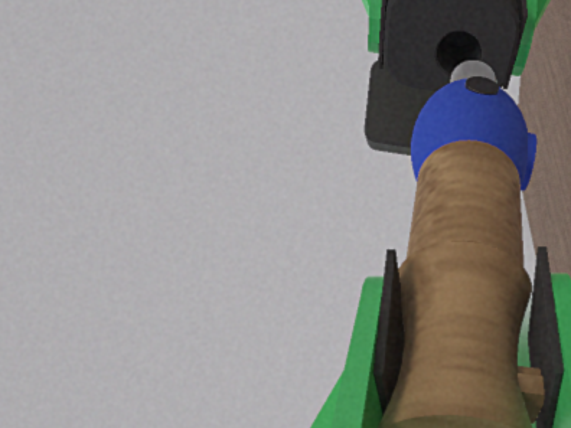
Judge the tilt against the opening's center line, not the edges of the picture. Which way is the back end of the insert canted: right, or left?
It's canted left.
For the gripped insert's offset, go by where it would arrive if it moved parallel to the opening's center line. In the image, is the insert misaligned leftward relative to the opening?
No
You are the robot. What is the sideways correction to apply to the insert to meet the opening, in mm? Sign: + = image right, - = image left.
-3 mm
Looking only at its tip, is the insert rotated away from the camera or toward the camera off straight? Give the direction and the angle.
Away from the camera, 4°
